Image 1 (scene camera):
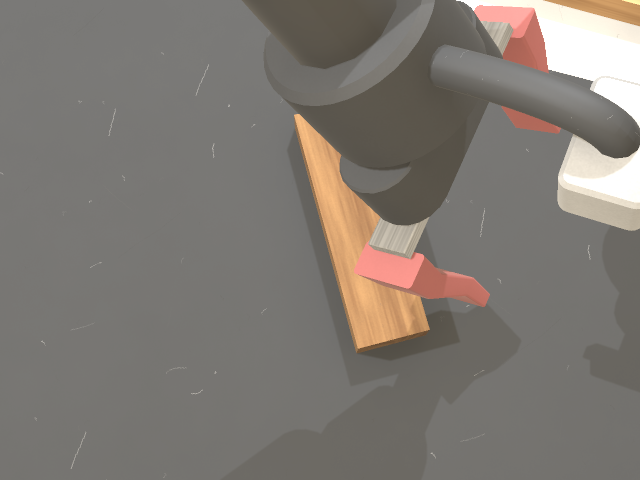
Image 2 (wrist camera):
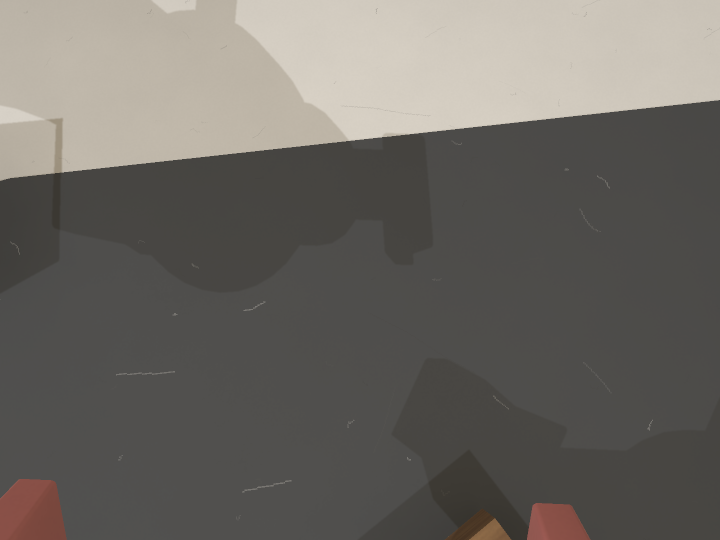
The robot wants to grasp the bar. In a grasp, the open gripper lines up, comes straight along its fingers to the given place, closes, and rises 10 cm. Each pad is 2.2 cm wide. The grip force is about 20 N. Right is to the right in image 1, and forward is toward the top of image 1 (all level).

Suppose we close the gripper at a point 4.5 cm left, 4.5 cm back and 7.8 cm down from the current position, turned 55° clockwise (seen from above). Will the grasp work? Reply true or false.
true
